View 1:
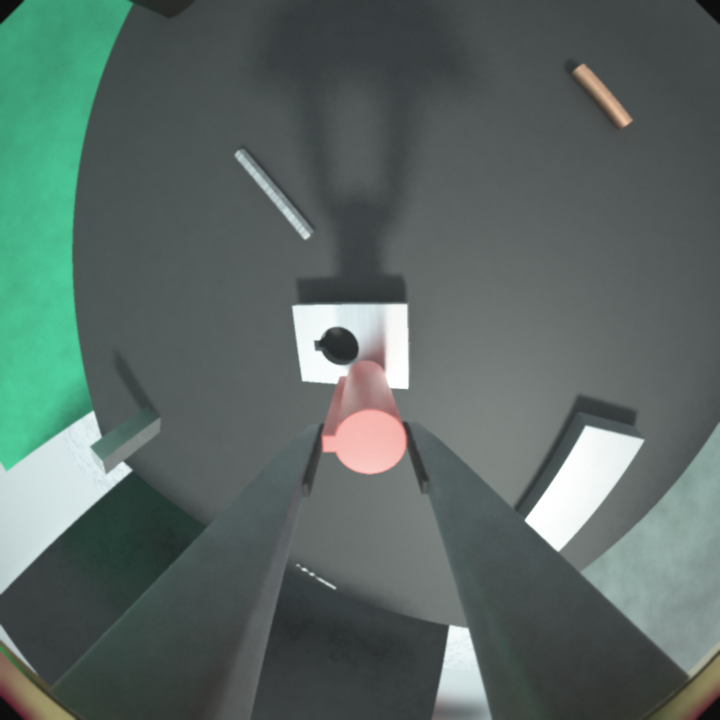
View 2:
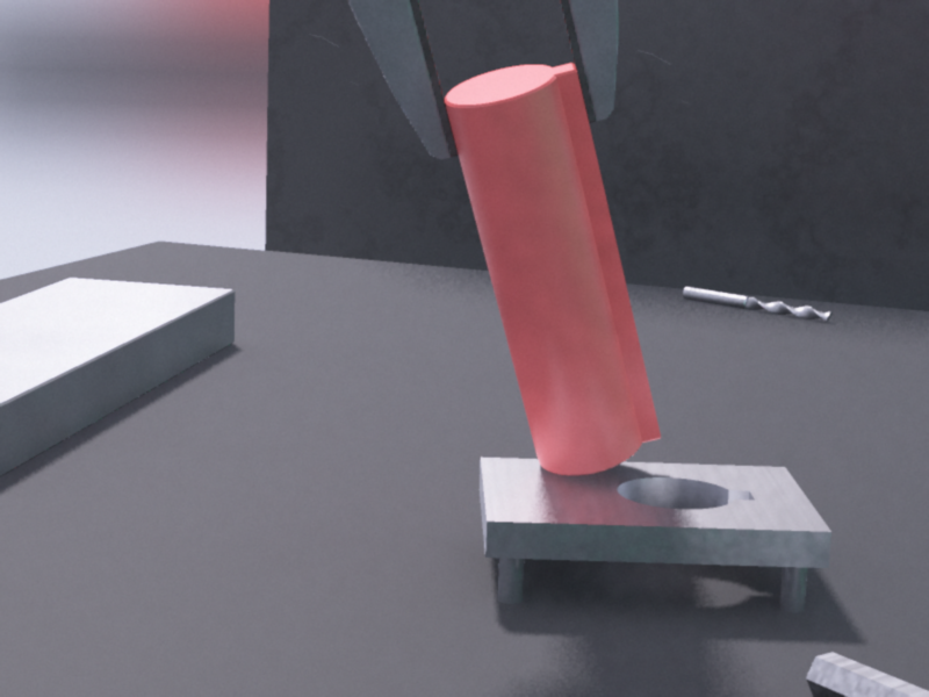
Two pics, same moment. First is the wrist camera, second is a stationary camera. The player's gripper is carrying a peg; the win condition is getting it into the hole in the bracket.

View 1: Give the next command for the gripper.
Swing the peg's back end 15° to the left and 13° toward the bottom of the picture, pivoting on its tip. Shift the peg 18 mm to the left and 18 mm toward the top of the picture. Then push it straight in.
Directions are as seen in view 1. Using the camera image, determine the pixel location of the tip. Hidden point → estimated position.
(366, 380)
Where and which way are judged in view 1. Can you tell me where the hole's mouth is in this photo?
(338, 346)
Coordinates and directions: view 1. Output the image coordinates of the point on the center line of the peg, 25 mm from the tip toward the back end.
(366, 391)
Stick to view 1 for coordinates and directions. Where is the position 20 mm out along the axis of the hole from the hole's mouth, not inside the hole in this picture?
(326, 359)
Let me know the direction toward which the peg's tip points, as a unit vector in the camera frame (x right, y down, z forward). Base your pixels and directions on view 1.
[0.00, -0.17, 0.98]
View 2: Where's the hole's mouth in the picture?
(676, 493)
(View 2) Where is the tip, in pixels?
(590, 449)
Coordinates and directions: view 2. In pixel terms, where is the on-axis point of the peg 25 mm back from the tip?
(565, 348)
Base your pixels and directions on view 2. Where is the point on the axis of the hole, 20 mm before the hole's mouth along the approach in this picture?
(681, 400)
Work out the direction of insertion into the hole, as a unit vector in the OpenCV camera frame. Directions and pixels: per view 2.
[-0.04, 0.98, 0.19]
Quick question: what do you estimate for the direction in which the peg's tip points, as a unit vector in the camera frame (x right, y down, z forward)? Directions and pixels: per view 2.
[0.24, 0.89, 0.39]
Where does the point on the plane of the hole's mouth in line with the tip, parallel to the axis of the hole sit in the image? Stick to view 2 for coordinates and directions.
(589, 467)
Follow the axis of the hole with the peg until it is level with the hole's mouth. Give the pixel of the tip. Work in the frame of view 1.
(367, 377)
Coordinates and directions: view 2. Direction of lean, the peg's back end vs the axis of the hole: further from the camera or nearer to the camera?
nearer
